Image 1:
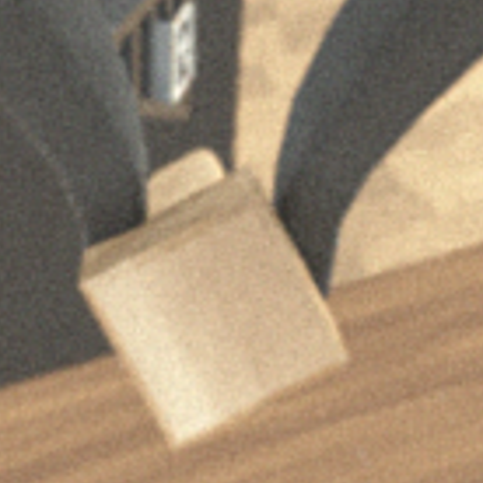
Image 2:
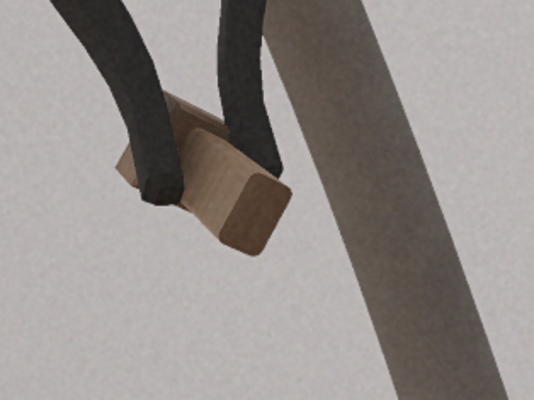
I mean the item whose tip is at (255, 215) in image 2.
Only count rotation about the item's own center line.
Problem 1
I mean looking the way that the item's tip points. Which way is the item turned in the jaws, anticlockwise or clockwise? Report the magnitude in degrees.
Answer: anticlockwise, 28°
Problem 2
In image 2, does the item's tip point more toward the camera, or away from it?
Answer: toward
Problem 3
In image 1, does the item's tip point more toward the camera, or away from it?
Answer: away
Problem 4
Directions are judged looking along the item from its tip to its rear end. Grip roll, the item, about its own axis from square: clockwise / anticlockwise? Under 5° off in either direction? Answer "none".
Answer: clockwise
